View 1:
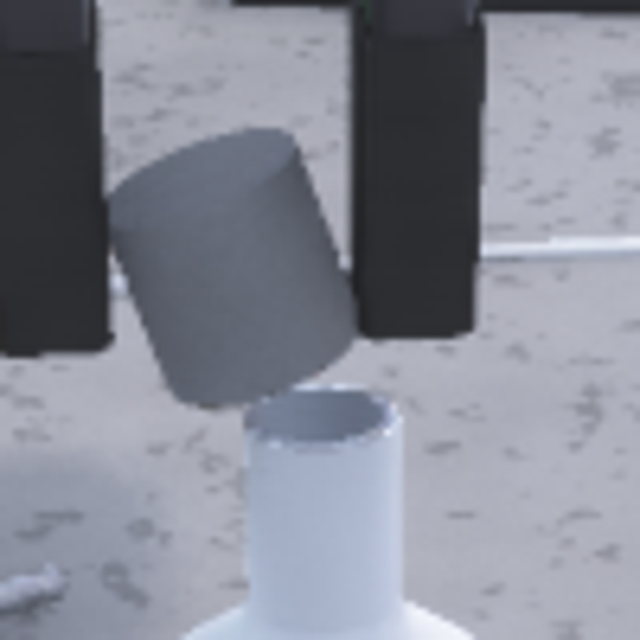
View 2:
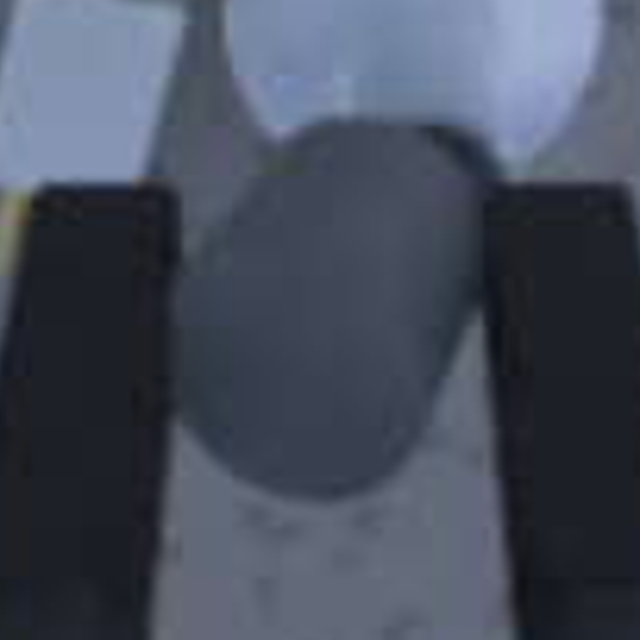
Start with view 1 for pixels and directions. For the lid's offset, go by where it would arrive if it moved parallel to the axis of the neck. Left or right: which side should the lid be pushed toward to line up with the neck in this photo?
right
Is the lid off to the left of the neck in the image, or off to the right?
It's off to the left.
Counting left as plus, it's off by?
4.3 mm
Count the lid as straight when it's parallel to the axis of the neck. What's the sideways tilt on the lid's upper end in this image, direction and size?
Left, 18.5°
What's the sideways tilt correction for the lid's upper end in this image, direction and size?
Right, 18.5°
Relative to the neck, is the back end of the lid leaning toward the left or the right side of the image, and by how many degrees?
Toward the left side, 18.5 degrees
